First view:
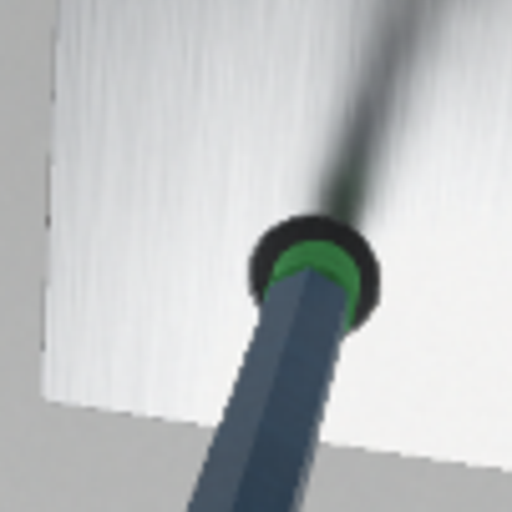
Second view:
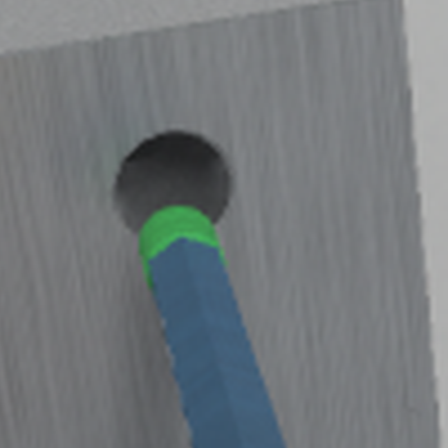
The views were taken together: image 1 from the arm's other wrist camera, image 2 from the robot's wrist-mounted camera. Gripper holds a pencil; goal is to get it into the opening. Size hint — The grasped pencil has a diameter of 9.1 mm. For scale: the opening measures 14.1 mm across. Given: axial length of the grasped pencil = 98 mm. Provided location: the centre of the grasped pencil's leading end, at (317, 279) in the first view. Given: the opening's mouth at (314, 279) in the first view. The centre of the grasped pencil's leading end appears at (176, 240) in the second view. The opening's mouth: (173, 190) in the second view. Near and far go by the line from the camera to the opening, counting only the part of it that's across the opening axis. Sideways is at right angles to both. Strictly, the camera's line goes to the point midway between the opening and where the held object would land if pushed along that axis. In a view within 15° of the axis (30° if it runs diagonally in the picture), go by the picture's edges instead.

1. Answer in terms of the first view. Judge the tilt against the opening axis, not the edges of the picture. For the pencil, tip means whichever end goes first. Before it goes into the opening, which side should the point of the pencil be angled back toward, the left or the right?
It should be angled back toward the right.

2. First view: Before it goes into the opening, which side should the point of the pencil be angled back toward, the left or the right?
It should be angled back toward the right.

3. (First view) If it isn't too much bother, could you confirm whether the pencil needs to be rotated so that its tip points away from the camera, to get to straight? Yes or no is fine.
No

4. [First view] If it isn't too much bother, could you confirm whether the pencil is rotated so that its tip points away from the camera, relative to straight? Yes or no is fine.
Yes

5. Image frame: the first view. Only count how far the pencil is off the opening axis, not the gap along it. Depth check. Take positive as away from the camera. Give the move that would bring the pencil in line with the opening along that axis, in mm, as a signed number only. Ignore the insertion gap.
+4

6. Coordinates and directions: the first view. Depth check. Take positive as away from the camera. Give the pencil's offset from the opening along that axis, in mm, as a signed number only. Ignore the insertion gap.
-4
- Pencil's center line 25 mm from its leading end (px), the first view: (291, 363)
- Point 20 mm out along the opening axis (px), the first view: (280, 348)
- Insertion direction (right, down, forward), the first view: [0.21, -0.32, 0.92]
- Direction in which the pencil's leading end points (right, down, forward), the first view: [0.14, -0.29, 0.95]
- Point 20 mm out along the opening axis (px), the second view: (204, 245)
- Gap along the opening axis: 8 mm
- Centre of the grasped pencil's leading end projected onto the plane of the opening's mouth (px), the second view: (165, 218)
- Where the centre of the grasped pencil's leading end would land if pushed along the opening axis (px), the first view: (329, 253)
